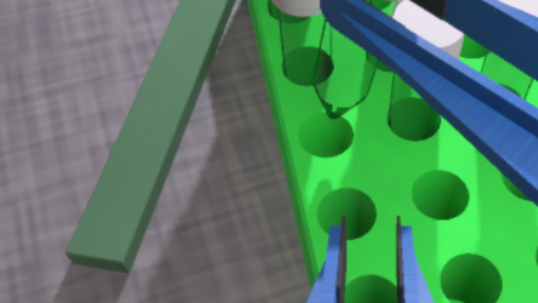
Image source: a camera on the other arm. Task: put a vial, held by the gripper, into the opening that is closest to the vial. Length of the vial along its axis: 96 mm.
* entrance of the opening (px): [325, 134]
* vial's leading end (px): [333, 113]
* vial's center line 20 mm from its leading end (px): [342, 79]
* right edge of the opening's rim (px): [353, 134]
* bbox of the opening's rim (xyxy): [297, 112, 353, 157]
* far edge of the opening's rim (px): [325, 112]
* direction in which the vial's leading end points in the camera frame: [-0.21, 0.51, 0.83]
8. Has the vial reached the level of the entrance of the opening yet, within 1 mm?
no
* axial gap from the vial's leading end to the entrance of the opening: 13.6 mm
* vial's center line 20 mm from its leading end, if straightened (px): [333, 78]
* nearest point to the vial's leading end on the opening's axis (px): [325, 112]
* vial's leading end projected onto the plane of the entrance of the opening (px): [333, 135]
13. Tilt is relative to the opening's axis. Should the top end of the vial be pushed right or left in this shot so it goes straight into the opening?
Left.
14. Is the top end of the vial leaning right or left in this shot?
Right.
